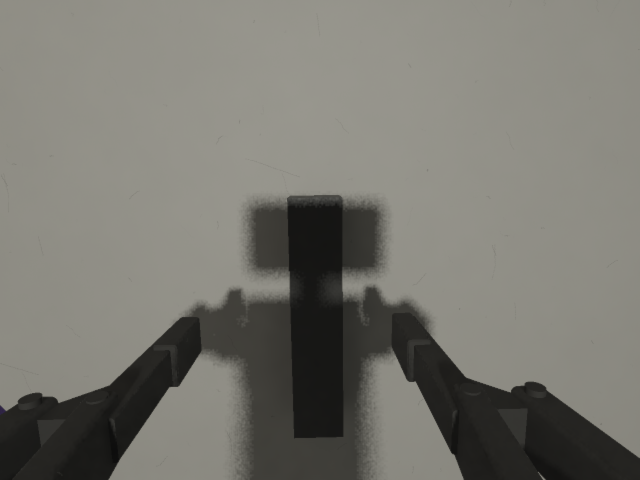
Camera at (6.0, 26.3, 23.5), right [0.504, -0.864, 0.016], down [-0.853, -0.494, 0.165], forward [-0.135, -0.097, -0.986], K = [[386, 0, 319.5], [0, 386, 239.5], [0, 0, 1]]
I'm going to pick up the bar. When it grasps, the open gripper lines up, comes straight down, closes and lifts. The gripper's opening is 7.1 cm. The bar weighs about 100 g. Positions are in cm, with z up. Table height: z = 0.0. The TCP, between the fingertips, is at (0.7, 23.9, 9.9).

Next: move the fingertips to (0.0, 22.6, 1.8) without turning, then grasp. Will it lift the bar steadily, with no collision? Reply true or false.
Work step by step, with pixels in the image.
Open fingertips: (256, 298) and (377, 295)
Their height above the table: 1.8 cm
Way in: clear.
The fingers overlap it by 0.8 cm from their tips.
Width at the pads: 2.9 cm
Once gripped, the pads press on it head-on.
Weight: about 100 g
Center of mass: (316, 315), 1.4 cm horizontally from the middle of where it's gripped
The pads can hold that.
Answer: true
